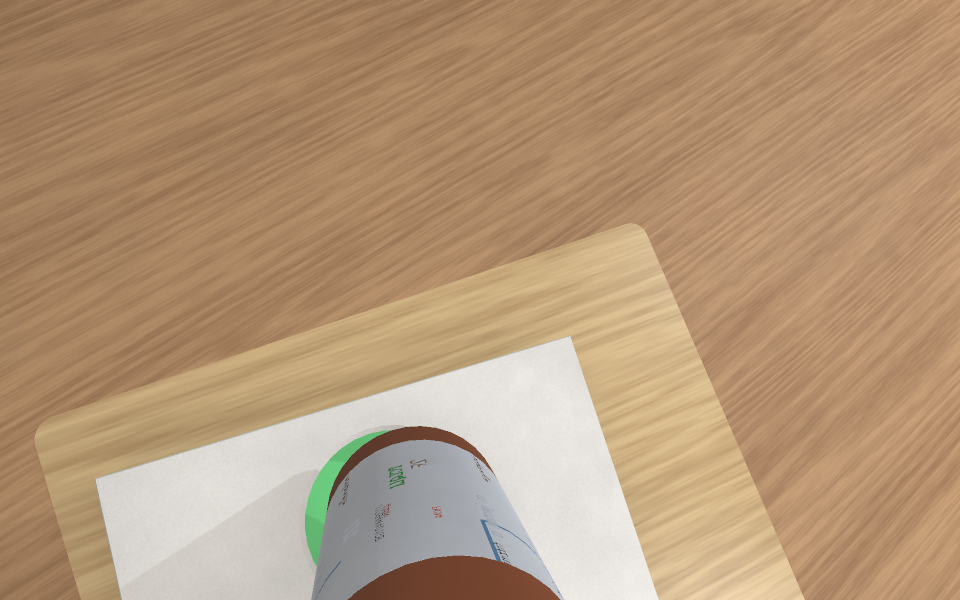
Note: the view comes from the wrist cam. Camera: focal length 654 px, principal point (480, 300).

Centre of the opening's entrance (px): (392, 515)
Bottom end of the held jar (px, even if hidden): (415, 509)
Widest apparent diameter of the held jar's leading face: 164 px
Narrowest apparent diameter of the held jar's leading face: 152 px
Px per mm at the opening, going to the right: 2.6
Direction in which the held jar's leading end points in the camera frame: [-0.16, -0.07, 0.98]
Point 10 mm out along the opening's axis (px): (395, 518)
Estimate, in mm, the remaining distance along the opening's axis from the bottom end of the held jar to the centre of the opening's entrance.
Can't tell exactly from nearly end-on: about 7 to 35 mm. A side view would help.
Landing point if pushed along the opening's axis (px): (410, 506)
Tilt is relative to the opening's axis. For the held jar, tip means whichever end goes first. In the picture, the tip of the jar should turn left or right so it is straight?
left
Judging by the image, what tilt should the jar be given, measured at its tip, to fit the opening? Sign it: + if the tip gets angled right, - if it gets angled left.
-4°
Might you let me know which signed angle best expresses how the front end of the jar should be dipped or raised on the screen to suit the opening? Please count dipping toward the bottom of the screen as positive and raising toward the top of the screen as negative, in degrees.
+17°
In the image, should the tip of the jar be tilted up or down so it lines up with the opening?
down
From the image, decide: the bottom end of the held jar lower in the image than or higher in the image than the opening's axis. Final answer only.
Higher
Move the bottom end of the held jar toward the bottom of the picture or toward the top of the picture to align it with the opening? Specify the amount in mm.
Down, 3.3 mm
